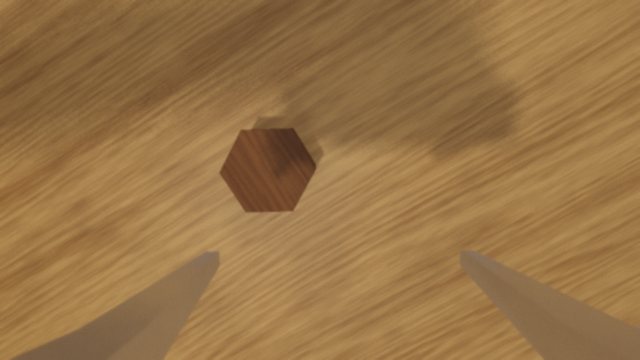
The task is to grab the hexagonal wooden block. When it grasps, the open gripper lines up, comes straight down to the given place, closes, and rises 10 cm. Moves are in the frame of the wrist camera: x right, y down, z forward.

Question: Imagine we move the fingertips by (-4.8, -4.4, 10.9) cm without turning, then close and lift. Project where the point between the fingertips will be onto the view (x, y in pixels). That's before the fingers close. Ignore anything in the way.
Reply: (267, 164)

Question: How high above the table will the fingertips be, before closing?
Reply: 1.1 cm

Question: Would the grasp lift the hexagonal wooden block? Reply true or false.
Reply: true

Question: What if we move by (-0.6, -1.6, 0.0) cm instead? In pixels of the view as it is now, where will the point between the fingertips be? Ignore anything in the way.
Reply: (324, 219)

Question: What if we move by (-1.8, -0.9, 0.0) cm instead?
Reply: (298, 237)
